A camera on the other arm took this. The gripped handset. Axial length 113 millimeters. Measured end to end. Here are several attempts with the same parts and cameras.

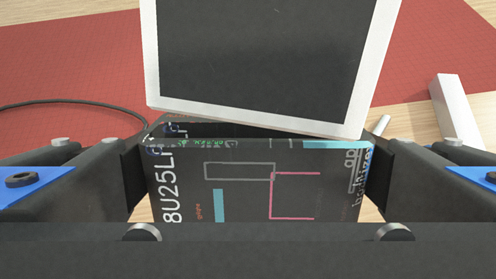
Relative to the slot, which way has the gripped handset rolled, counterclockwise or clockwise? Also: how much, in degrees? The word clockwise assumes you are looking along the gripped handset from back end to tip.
11° clockwise
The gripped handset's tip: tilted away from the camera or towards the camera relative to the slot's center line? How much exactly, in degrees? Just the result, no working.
0°
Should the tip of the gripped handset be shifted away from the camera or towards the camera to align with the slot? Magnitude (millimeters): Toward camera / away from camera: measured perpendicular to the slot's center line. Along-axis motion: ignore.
9 mm away
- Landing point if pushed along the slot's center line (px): [248, 140]
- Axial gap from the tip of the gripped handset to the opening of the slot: 6 mm

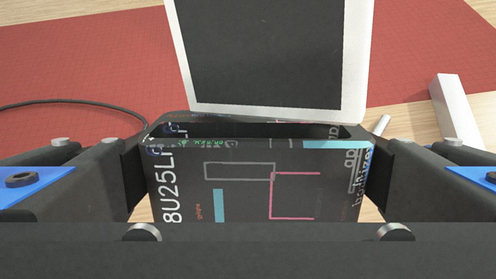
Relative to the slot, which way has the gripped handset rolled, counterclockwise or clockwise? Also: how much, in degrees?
28° clockwise
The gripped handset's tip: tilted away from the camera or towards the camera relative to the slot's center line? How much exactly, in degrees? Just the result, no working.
2° away
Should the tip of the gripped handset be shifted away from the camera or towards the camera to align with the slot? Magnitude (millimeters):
4 mm towards
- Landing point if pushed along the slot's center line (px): [265, 126]
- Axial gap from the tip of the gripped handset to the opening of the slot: 4 mm
